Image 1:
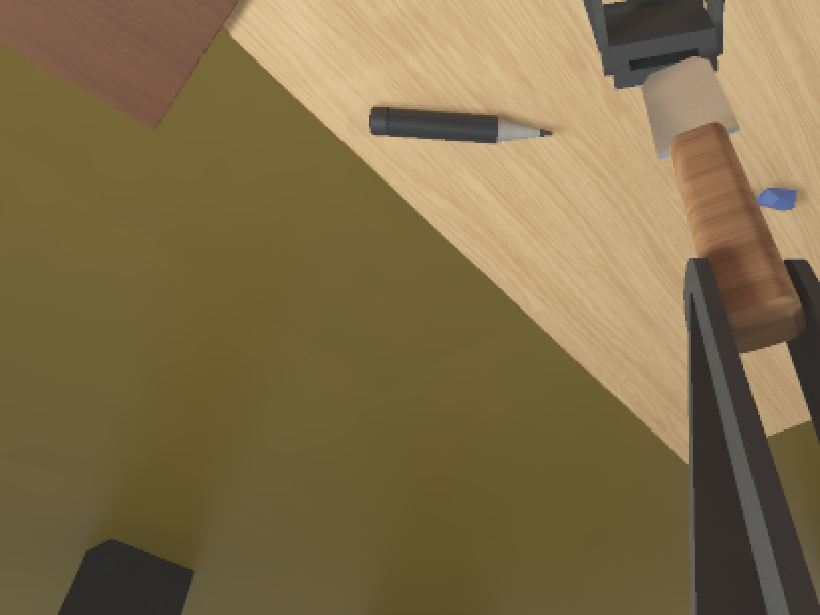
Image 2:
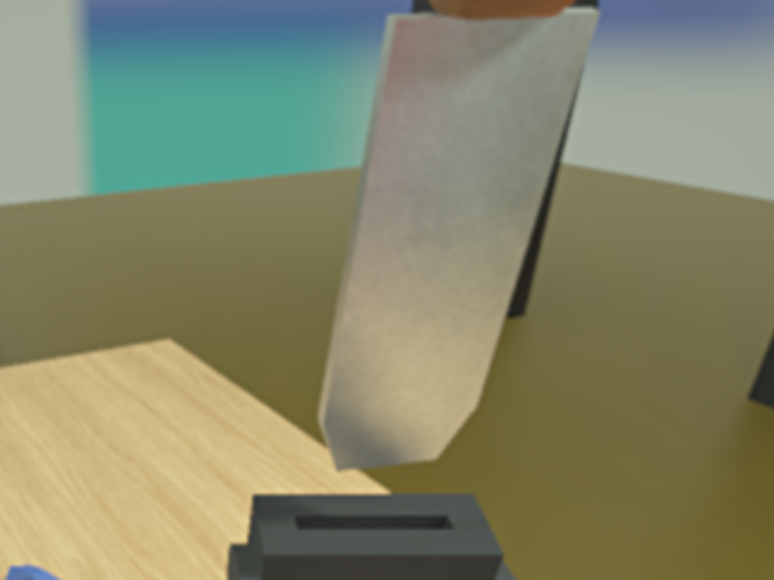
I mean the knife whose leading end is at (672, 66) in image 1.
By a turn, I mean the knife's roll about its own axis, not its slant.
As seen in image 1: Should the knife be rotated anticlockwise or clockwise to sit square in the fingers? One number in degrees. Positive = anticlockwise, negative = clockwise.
-24
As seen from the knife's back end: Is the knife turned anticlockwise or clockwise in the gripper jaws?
Anticlockwise
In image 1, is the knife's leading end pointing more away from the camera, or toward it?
Away
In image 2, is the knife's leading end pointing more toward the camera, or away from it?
Away
